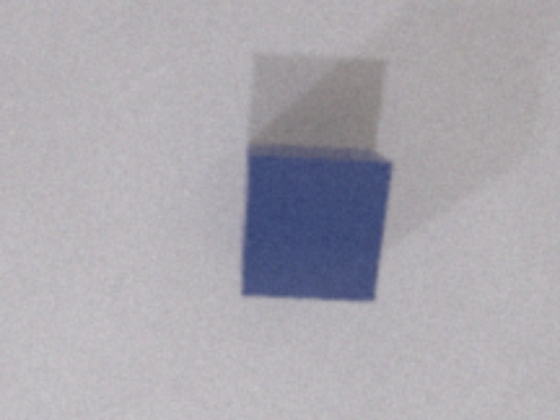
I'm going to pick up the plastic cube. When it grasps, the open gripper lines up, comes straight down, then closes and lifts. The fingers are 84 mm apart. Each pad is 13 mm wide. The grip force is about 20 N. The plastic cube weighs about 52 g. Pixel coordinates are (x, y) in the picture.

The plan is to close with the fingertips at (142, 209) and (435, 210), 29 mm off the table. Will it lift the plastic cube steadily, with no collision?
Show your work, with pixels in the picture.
Way in: clear.
The fingers overlap it by 10 mm from their tips.
Width at the pads: 38 mm
Once gripped, the pads press on it head-on.
Weight: about 52 g
Center of mass: (308, 219), 4 mm horizontally from the middle of where it's gripped
The pads can hold that.
Answer: Yes.
